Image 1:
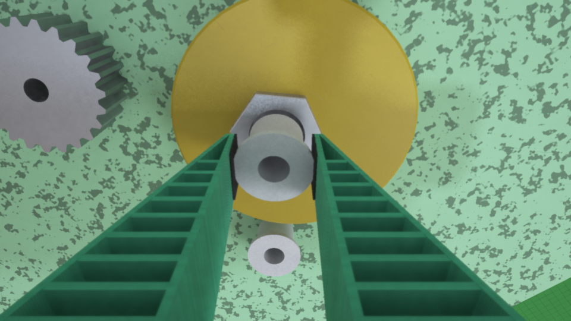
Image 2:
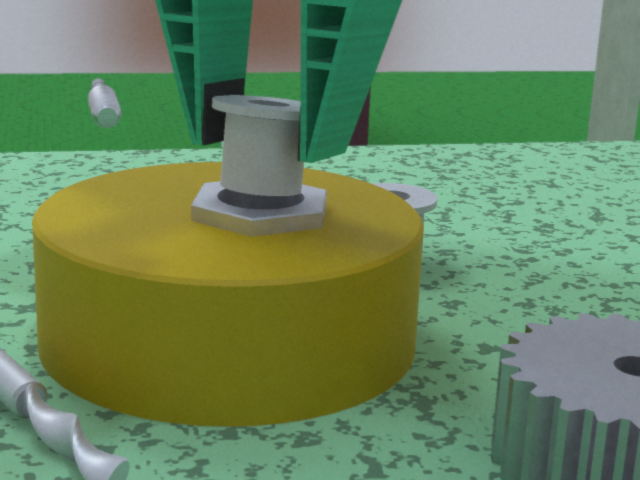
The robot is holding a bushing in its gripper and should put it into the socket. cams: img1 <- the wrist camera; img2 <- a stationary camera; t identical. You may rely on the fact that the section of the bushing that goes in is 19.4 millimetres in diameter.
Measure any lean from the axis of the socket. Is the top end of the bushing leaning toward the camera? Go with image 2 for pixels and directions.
No

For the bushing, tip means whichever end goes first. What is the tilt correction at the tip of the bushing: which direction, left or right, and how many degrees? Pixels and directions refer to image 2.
Right, 4°

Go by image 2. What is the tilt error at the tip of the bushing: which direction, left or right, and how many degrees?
Left, 4°
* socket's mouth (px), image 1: (276, 136)
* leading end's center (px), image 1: (276, 138)
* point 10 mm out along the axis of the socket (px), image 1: (275, 147)
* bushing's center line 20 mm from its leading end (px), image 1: (273, 169)
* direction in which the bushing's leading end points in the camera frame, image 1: [0.02, -0.55, 0.84]
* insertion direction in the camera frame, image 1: [0.01, -0.44, 0.90]
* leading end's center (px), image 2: (260, 187)
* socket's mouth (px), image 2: (260, 196)
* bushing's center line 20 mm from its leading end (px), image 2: (268, 103)
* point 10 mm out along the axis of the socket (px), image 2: (261, 155)
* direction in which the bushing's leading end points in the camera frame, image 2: [-0.10, 0.97, 0.22]
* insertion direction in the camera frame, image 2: [-0.04, 0.94, 0.33]
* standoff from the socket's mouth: 2.2 mm
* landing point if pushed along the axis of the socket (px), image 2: (260, 196)
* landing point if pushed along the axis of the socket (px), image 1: (276, 135)
